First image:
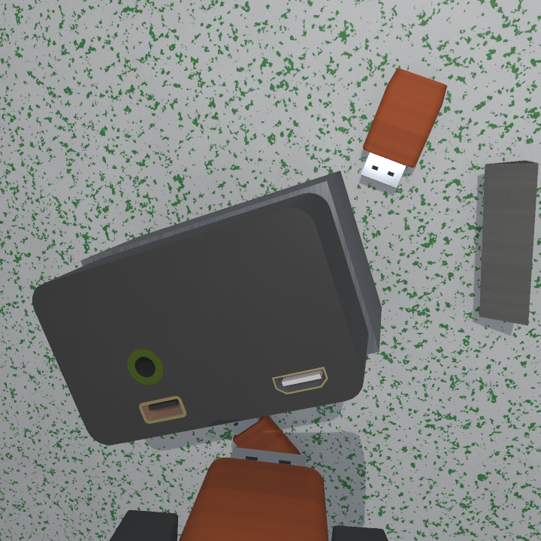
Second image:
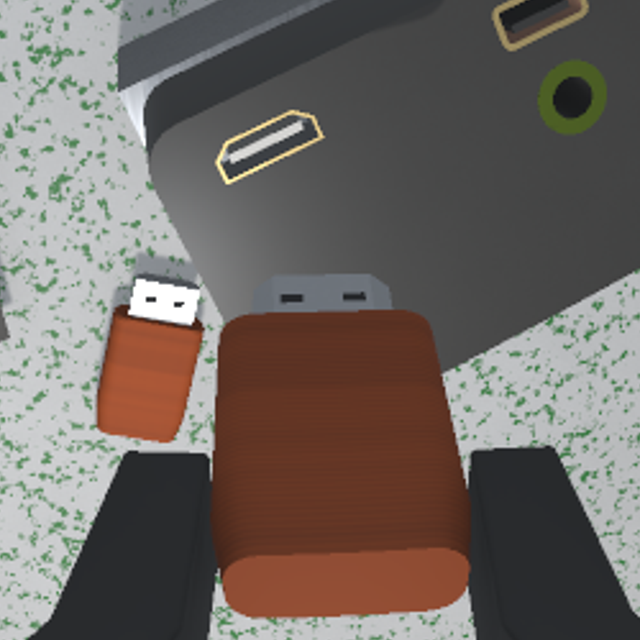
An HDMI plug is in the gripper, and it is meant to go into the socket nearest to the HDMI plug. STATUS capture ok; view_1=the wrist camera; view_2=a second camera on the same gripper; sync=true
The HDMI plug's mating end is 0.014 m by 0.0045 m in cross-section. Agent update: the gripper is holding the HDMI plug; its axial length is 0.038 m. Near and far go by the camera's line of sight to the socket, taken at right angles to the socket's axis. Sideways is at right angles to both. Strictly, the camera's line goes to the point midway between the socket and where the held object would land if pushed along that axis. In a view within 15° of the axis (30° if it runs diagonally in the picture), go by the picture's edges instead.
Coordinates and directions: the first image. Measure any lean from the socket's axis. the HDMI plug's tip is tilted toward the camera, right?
no
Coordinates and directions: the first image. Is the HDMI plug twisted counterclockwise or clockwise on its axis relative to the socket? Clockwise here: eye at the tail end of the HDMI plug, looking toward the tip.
clockwise
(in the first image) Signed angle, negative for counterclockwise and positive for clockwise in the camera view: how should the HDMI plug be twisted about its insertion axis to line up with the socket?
-22°
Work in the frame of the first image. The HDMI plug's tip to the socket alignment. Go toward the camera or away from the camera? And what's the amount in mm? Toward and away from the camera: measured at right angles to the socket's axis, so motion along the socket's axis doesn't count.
away, 4.6 mm
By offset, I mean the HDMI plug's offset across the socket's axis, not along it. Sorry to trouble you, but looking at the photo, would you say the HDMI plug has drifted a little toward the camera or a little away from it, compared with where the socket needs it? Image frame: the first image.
toward
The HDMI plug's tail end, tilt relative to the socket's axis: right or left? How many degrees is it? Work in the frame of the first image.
right, 5°
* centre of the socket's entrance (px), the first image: (300, 381)
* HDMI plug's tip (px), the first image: (268, 461)
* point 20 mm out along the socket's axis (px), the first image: (286, 420)
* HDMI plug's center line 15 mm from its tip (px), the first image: (262, 502)
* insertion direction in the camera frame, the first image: [0.22, -0.26, 0.94]
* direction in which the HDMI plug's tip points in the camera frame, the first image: [0.07, -0.07, 1.00]
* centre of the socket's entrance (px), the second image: (267, 143)
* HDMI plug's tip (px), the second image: (320, 291)
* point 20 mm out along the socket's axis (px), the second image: (290, 186)
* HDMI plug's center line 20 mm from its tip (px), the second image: (332, 422)
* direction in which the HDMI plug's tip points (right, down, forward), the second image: [-0.06, -0.42, 0.90]
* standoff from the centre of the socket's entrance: 42.0 mm
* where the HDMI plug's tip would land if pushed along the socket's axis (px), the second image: (264, 175)
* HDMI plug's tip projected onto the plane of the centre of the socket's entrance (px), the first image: (303, 366)
